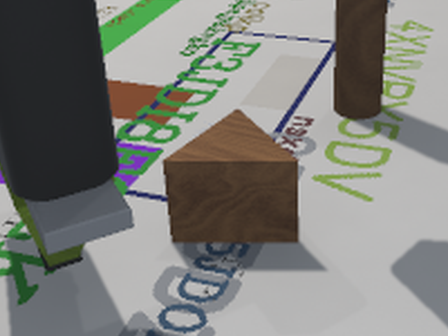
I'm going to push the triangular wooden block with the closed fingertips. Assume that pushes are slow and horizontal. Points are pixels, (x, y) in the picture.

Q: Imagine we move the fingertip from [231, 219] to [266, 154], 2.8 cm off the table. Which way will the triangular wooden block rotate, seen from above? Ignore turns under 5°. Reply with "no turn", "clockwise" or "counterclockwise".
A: counterclockwise
